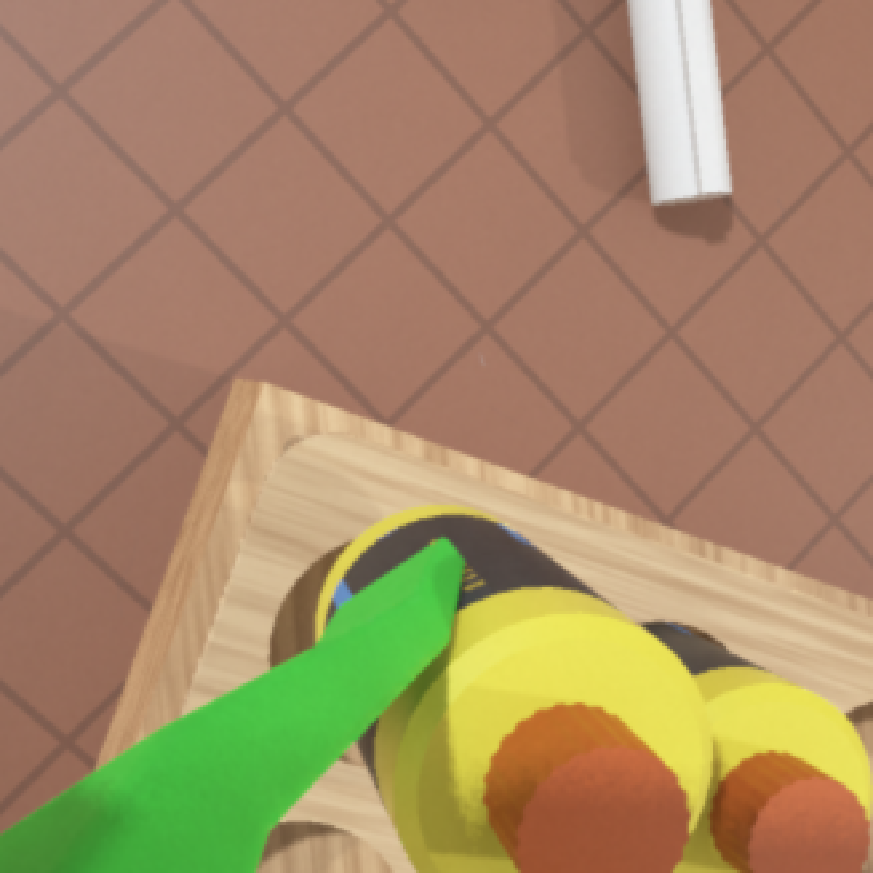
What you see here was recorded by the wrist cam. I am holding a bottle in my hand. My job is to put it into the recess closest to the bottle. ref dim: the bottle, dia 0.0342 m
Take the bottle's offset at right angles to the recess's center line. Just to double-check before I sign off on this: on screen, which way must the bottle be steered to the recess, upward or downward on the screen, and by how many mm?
Downward, 7.4 mm
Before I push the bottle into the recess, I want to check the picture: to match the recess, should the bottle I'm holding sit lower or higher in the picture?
lower
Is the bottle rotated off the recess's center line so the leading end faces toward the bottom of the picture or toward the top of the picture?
Up
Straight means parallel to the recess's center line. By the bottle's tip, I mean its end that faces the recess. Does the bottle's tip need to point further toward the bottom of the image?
Yes
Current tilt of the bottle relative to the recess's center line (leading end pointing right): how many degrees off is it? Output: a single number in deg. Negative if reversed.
-1
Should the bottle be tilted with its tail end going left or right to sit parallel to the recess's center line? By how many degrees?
1 degree left
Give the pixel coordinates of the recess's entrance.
[390, 651]
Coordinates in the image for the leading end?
[433, 618]
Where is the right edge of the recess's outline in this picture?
[506, 644]
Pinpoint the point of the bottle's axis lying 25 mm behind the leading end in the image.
[476, 672]
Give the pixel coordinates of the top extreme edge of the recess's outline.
[389, 533]
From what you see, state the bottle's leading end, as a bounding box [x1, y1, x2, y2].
[328, 515, 533, 718]
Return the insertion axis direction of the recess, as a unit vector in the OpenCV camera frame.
[-0.30, -0.08, 0.95]
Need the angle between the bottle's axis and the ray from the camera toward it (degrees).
20
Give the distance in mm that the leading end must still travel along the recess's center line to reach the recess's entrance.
13.1 mm
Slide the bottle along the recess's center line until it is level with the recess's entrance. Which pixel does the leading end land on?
[416, 602]
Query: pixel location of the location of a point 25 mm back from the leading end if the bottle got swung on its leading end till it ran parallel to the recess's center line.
[474, 654]
